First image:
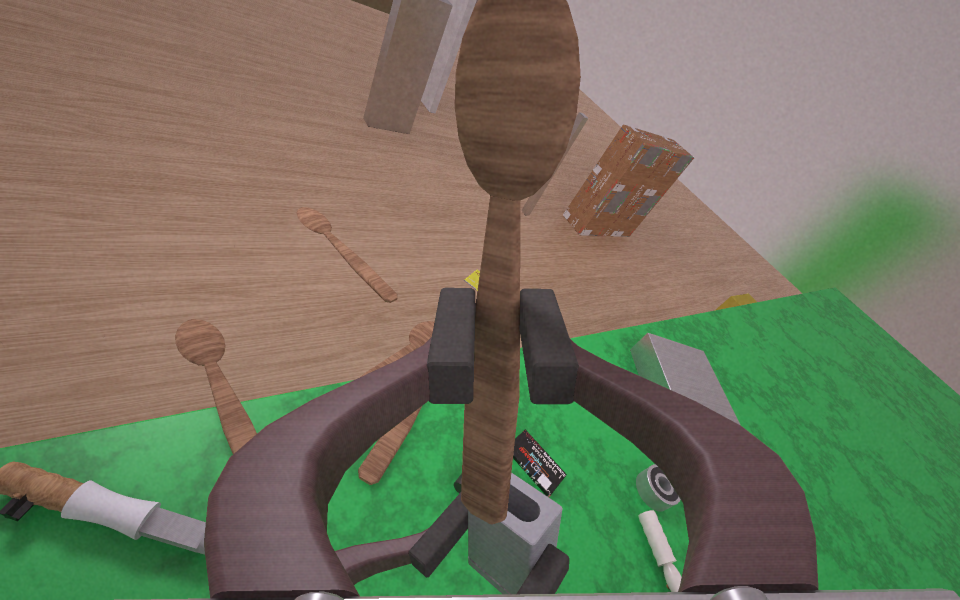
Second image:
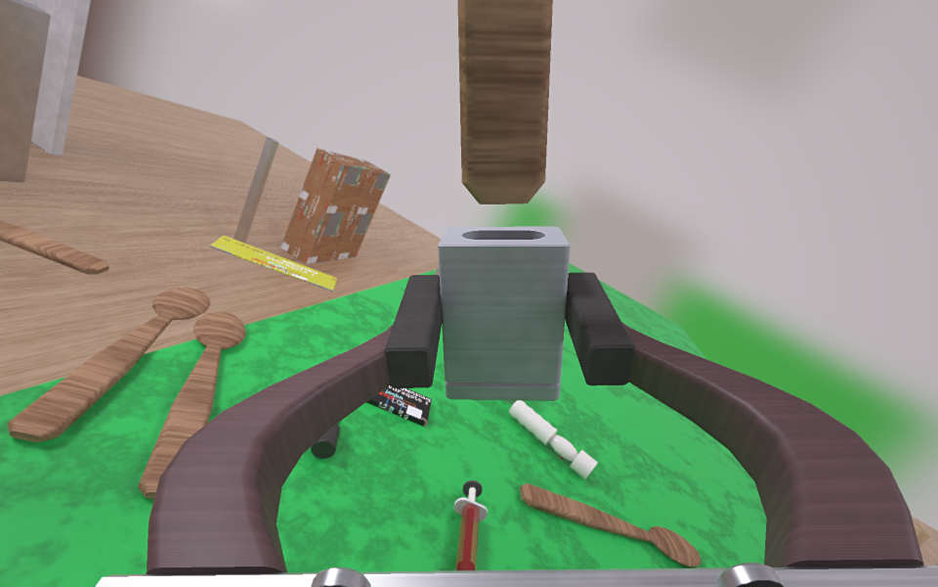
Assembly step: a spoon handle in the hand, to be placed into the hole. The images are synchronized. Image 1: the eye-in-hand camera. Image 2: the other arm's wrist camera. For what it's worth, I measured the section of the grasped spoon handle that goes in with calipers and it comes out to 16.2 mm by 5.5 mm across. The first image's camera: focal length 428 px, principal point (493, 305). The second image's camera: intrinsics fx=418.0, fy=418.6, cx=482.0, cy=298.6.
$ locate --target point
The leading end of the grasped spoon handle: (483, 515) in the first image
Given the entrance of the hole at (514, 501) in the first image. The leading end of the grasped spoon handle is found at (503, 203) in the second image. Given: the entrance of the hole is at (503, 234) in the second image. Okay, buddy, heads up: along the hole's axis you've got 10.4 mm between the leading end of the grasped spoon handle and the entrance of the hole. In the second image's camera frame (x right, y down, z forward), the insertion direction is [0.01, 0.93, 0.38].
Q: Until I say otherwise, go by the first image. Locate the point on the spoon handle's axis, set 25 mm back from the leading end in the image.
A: (487, 457)
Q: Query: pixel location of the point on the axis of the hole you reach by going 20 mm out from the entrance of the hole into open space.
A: (517, 461)
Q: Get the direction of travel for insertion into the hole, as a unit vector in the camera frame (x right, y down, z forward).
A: [-0.03, 0.88, 0.47]
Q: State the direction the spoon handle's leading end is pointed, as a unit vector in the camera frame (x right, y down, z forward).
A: [-0.06, 0.90, 0.44]
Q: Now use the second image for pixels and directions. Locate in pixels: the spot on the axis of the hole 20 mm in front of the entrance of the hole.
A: (504, 147)
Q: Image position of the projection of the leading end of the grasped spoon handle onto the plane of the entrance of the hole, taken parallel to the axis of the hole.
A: (503, 255)
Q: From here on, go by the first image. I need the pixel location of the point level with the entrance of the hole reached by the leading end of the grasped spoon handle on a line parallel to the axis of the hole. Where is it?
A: (482, 535)
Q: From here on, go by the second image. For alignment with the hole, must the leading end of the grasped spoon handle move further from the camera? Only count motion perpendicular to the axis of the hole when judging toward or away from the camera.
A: yes
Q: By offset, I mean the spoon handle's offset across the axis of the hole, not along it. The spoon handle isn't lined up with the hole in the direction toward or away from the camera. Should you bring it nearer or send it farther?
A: Farther
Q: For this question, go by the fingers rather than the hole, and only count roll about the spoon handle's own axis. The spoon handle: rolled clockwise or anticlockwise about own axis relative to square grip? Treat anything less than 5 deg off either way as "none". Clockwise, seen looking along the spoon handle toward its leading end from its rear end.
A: clockwise
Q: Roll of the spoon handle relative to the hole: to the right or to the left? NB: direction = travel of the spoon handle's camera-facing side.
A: right
